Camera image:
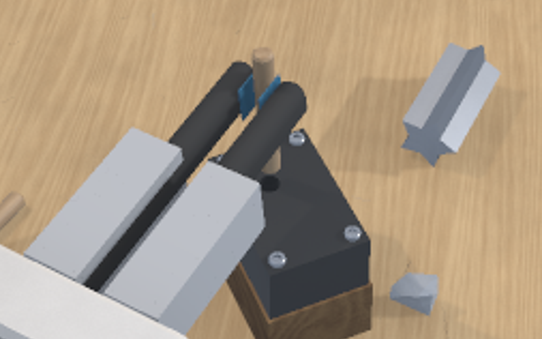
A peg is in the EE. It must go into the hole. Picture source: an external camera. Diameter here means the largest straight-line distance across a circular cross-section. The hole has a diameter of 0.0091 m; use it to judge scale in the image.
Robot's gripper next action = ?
Swing the peg's upper end 2° right and 4° to the far side, pivoting on its lower end. Shift the peg 0.6 mm left and 1.5 mm to the near side. Then push it straight in.
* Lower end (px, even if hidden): [270, 167]
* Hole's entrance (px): [269, 183]
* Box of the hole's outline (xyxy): [258, 175, 280, 192]
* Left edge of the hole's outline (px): [258, 184]
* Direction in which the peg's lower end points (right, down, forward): [-0.01, 0.75, 0.66]
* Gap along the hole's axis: 8.2 mm
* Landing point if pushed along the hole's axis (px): [270, 181]
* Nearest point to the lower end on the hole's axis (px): [269, 170]
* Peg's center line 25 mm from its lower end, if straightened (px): [270, 123]
